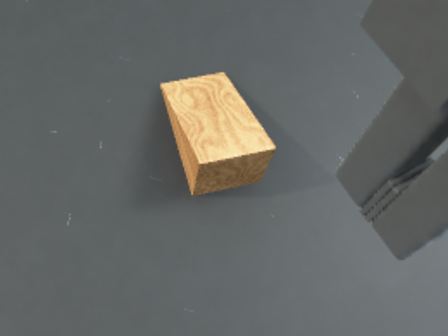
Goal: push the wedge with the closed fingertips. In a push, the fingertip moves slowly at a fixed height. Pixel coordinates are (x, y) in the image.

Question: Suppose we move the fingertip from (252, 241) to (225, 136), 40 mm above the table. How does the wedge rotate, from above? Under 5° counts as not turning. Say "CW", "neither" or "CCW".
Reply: neither
